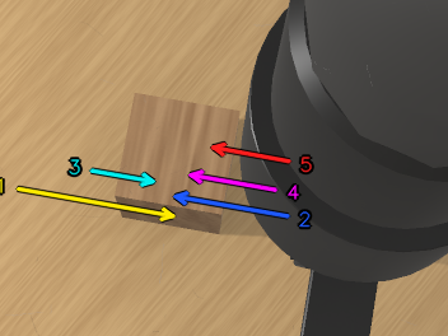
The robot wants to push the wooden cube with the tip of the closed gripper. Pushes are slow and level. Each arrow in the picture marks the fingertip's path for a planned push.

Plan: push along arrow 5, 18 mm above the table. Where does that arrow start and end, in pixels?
From (288, 161) to (213, 147)

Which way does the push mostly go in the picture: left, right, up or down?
left

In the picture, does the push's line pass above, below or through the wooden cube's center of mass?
Above it

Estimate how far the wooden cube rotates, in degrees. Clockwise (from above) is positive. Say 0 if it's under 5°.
-8
